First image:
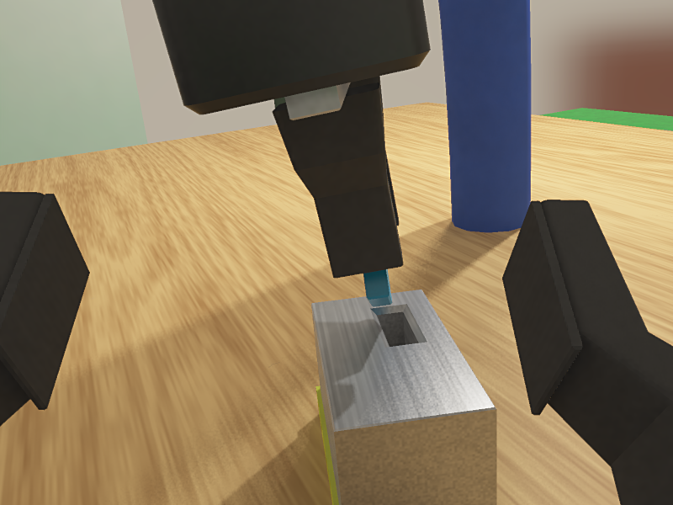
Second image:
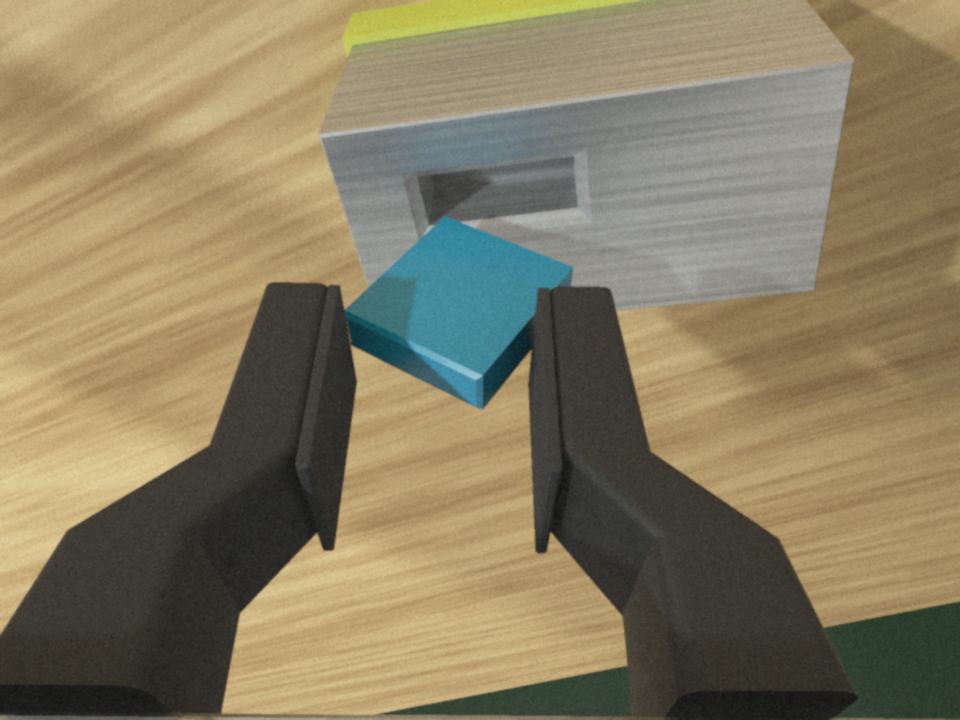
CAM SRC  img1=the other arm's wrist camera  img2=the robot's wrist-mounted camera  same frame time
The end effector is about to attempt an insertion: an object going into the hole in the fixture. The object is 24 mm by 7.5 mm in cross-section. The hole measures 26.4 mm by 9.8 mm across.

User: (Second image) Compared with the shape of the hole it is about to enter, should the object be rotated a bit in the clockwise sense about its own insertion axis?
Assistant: No
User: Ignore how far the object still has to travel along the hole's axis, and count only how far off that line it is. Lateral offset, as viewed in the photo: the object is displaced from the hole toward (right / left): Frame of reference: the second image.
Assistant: Right
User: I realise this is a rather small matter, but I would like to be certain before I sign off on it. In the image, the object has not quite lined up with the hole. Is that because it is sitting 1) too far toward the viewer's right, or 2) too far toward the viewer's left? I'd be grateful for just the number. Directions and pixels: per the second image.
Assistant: 1
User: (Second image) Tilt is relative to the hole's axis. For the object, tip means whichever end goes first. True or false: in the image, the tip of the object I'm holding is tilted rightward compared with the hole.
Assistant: True
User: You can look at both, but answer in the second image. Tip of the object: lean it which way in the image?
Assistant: Left
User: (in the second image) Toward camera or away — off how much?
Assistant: 5 mm away from the camera.
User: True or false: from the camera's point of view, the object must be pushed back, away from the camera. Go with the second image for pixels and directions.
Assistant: False
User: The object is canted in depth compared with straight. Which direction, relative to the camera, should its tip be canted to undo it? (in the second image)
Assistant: Away from the camera
